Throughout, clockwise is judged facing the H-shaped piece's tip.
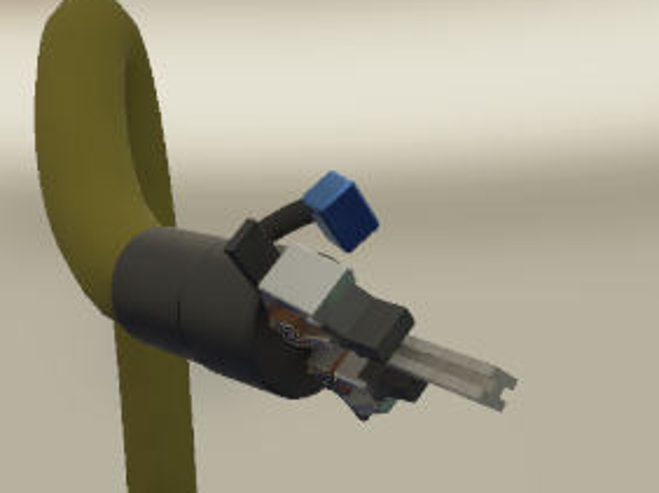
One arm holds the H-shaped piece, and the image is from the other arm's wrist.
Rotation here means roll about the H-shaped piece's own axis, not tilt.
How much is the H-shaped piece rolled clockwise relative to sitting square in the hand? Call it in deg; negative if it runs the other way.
-18
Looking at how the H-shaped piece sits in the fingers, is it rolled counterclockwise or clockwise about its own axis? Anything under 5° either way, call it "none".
Counterclockwise
